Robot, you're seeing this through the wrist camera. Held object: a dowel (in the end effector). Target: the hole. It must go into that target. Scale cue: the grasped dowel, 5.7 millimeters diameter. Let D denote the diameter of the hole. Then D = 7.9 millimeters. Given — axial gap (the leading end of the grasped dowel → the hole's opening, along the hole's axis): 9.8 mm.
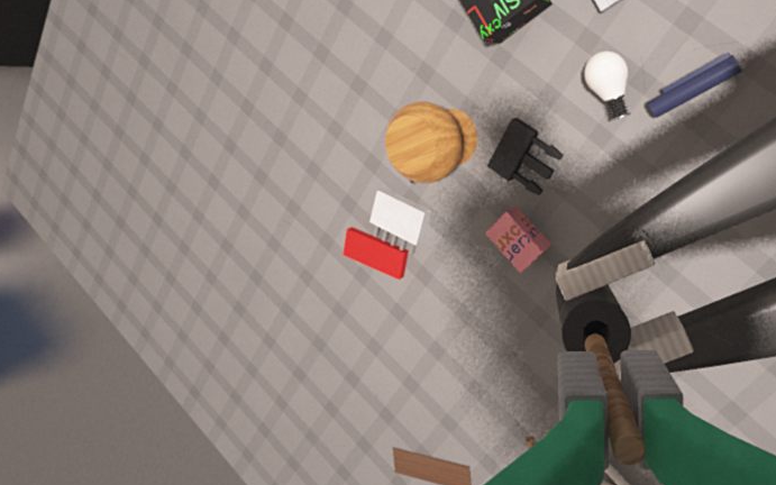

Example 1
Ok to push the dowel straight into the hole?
Not yet. Move the dowel 1.3 mm right and 1.3 mm away from the camera. Then push it straight in.
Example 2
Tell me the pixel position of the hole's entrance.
(596, 334)
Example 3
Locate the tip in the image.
(595, 343)
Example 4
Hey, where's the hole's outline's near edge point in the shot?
(592, 321)
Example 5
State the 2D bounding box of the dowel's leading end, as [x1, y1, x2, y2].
[584, 333, 605, 354]
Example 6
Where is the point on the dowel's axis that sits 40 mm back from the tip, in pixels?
(620, 423)
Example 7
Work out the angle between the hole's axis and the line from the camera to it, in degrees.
21°
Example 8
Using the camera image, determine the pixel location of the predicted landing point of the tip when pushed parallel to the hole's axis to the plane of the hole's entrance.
(590, 331)
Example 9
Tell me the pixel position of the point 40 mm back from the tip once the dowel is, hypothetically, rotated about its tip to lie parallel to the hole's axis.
(620, 423)
